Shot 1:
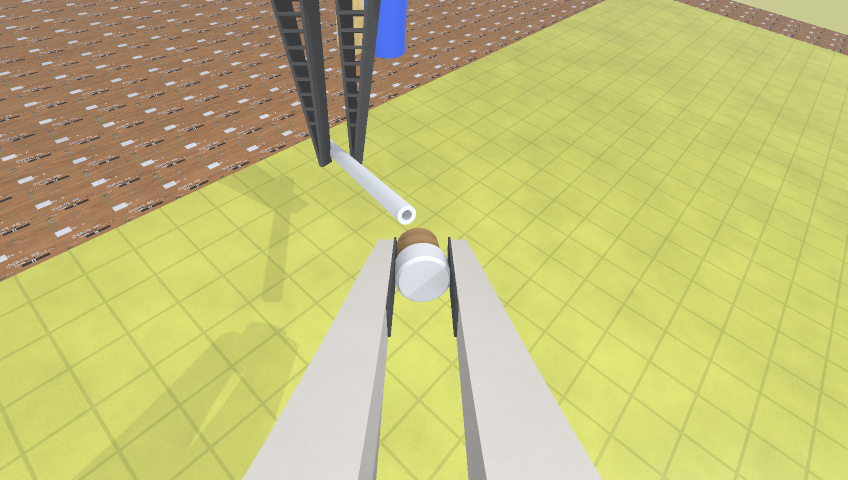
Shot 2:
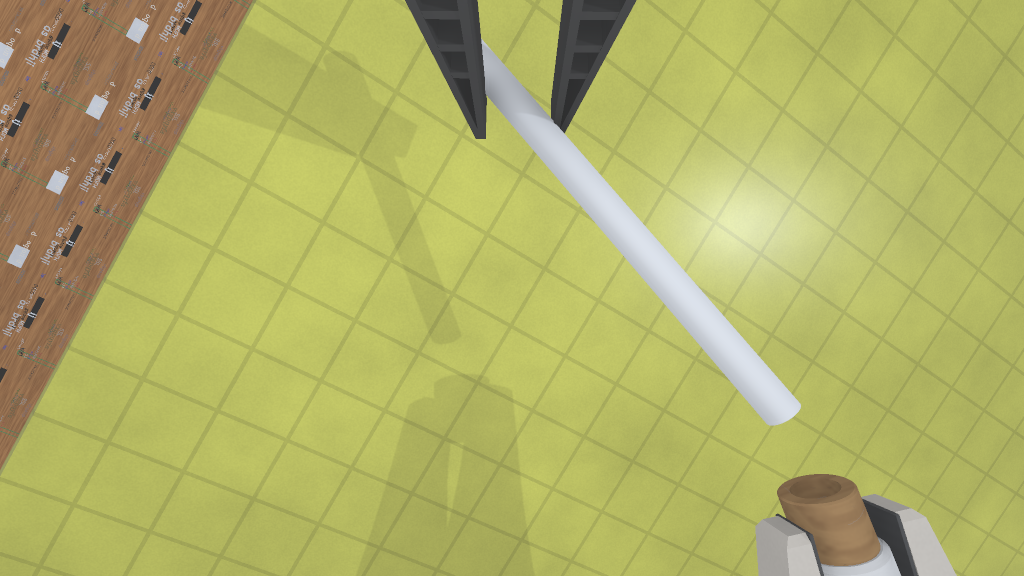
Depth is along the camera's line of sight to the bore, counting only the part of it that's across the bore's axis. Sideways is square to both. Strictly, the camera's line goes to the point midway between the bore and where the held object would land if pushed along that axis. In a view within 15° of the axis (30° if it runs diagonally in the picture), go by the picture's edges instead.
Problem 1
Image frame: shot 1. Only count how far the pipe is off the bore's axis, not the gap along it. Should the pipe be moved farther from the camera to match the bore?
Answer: Yes

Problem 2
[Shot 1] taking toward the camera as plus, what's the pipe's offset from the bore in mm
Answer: +4.0 mm

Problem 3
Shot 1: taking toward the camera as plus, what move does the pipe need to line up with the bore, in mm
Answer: -4.0 mm

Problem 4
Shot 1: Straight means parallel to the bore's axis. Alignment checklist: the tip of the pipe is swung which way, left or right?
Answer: right

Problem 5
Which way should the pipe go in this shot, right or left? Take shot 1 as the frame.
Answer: It should go right.
